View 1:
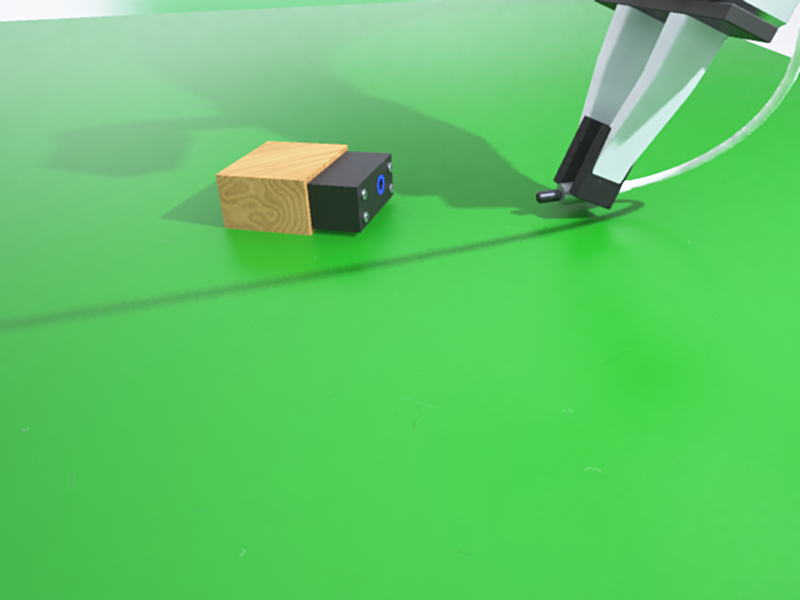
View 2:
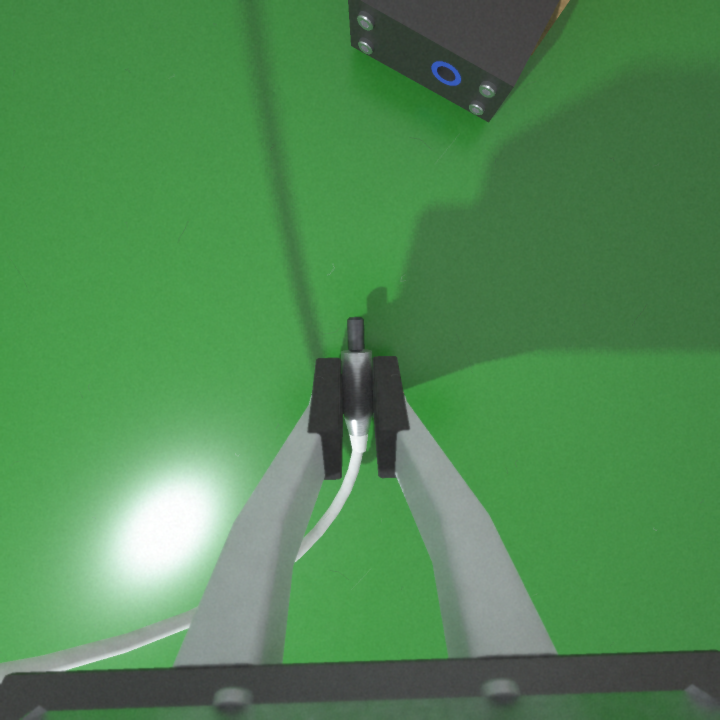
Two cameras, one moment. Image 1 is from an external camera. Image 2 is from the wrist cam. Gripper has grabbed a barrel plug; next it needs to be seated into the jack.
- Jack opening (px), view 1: x=380, y=184
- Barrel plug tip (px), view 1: x=537, y=197
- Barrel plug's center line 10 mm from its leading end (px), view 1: x=558, y=194
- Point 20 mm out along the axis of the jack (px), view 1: x=421, y=187
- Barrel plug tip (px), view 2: x=355, y=316
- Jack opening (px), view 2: x=446, y=73
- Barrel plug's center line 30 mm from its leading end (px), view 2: x=358, y=408
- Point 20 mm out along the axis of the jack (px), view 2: x=411, y=142
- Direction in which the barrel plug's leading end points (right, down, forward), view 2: [-0.03, -0.99, -0.15]
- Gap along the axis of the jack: 71.7 mm
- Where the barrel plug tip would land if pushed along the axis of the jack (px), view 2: x=467, y=96
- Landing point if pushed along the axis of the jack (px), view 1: x=386, y=187
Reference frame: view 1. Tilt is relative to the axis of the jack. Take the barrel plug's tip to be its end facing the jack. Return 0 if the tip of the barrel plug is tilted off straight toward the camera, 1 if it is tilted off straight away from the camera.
0
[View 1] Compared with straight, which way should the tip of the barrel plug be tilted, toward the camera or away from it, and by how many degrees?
Away from the camera, 27.0°
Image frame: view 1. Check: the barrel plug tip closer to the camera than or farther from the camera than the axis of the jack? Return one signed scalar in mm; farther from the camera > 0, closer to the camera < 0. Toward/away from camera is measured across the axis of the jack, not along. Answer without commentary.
9.3
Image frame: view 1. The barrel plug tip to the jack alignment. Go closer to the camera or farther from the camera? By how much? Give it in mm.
Closer, 9.3 mm
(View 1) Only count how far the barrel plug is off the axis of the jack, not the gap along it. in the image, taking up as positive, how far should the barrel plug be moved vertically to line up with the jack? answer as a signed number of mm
+1.3 mm
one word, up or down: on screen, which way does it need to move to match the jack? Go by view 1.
up
